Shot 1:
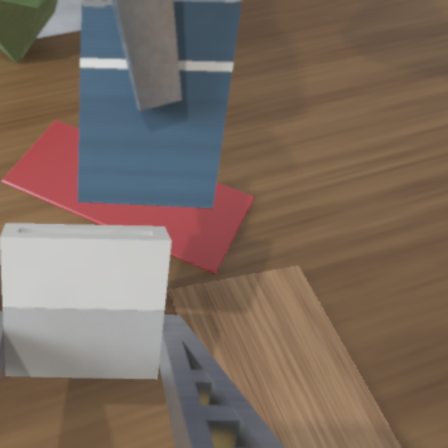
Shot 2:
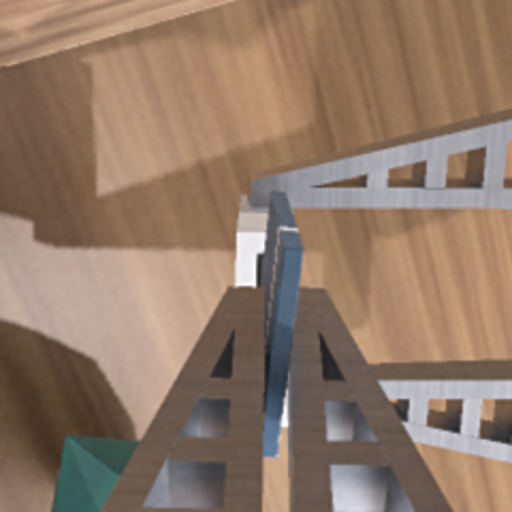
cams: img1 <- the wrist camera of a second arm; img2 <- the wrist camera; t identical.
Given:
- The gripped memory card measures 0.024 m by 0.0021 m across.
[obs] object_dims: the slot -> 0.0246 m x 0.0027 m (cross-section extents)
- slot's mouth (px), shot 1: [85, 231]
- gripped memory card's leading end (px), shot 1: [144, 204]
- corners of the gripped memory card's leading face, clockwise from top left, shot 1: [78, 199], [211, 205], [212, 209], [77, 202]
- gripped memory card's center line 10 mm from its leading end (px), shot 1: [148, 147]
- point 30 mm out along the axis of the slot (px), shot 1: [90, 52]
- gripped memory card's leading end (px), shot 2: [268, 275]
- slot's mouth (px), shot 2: [264, 332]
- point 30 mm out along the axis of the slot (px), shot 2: [263, 416]
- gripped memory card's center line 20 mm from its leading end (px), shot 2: [275, 321]
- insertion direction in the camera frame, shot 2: [0.04, -0.30, 0.95]
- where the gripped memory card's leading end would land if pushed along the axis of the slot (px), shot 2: [268, 265]
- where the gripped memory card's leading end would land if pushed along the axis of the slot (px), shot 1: [142, 233]
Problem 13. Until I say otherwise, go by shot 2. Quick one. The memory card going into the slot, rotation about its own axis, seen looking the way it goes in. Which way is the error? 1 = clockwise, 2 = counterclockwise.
1
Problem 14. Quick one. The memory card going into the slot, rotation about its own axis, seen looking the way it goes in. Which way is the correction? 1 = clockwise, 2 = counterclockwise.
2
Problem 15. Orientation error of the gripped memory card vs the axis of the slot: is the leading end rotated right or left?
left
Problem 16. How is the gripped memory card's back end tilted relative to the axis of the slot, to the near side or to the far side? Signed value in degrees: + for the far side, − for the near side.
0
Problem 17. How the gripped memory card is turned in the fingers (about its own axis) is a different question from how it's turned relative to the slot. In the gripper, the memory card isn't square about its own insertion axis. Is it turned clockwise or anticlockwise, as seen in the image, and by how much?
clockwise, 5°
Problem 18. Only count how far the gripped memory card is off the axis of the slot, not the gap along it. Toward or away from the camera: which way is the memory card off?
Toward the camera
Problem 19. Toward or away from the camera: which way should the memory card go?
Away from the camera
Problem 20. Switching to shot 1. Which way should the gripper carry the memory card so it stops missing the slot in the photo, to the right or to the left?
It should carry it to the left.
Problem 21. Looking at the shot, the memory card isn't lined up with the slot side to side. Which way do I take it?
Left
